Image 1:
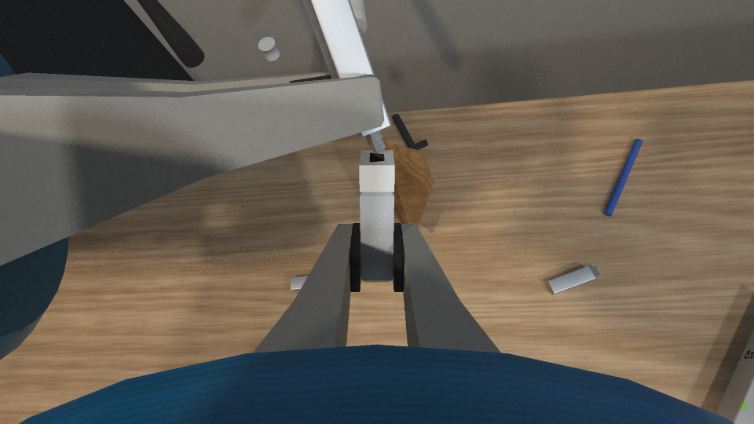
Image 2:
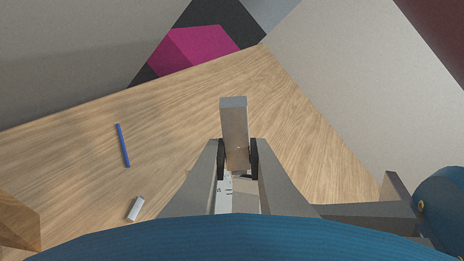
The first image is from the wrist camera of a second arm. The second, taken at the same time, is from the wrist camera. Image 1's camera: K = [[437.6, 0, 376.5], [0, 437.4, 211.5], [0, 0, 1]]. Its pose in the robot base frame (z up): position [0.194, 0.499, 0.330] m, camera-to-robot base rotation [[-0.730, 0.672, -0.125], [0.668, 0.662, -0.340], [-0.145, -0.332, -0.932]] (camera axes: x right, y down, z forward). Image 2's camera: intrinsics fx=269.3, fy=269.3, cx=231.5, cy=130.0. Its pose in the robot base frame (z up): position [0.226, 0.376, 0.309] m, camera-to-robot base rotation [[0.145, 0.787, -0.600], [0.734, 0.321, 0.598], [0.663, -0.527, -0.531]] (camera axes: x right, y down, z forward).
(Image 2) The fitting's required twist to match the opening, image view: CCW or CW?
CW
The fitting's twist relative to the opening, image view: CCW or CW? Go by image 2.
CCW
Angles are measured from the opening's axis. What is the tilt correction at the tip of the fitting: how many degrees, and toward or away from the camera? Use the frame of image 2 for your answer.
18.6° toward the camera
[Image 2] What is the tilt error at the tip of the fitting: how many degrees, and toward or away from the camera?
18.6° away from the camera
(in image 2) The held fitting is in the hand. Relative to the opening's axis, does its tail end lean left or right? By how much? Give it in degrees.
Left, 4.5 degrees
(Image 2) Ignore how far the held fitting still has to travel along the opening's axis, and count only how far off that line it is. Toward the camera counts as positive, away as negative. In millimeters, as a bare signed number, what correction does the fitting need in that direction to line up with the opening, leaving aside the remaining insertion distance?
1.2
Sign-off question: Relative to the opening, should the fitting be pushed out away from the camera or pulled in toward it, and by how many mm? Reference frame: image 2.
In toward the camera, 1.2 mm
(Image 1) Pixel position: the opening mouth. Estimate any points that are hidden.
(377, 157)
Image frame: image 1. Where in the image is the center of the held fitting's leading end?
(378, 148)
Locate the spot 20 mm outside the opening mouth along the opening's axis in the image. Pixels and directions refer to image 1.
(377, 64)
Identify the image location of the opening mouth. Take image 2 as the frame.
(248, 176)
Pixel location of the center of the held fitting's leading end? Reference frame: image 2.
(239, 172)
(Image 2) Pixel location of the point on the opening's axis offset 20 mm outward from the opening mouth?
(250, 131)
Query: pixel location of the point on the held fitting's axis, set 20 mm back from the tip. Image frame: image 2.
(236, 136)
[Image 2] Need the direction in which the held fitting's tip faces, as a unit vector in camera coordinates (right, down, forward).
[0.08, 0.81, 0.58]
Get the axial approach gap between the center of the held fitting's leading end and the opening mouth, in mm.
0.8 mm
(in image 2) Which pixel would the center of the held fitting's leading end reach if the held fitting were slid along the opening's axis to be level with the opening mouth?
(239, 174)
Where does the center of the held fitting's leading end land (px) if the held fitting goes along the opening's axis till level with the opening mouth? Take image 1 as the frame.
(378, 152)
